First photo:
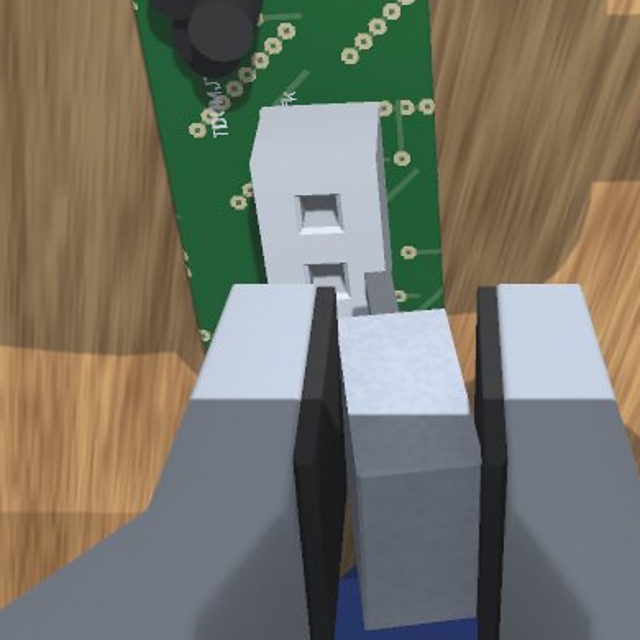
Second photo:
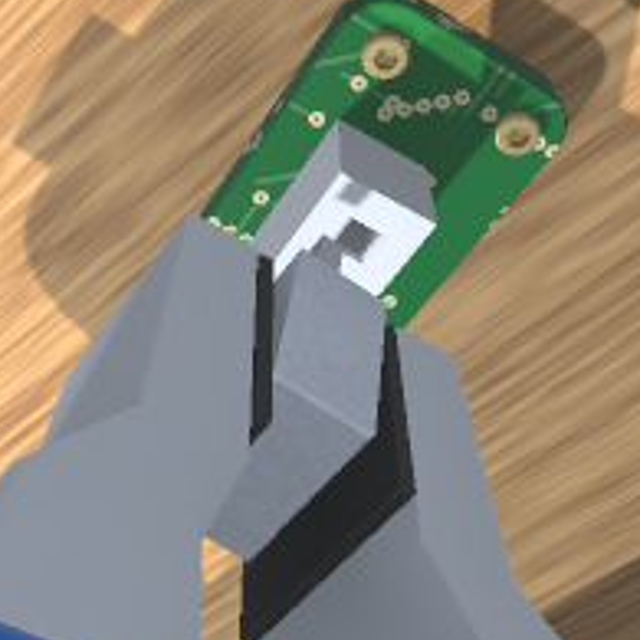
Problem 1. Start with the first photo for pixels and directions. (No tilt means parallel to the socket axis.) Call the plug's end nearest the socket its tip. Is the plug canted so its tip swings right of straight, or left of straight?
Left

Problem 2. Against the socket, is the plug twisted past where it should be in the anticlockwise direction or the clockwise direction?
clockwise

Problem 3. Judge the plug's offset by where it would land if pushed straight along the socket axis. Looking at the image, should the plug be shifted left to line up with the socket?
Yes

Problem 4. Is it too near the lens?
No
